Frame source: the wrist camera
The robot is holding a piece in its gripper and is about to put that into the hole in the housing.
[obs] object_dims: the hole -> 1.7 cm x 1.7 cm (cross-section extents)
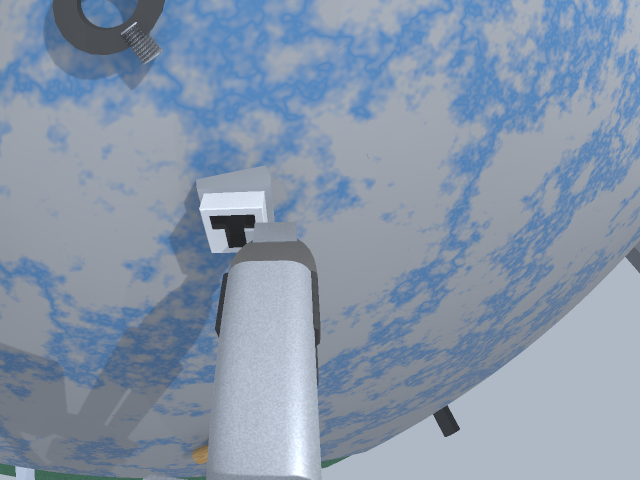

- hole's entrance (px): (234, 232)
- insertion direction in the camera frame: [-0.05, -0.71, 0.70]
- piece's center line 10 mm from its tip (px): (276, 256)
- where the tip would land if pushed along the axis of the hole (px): (277, 231)
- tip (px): (277, 236)
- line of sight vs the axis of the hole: 44.5°
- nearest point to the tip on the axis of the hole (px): (234, 237)
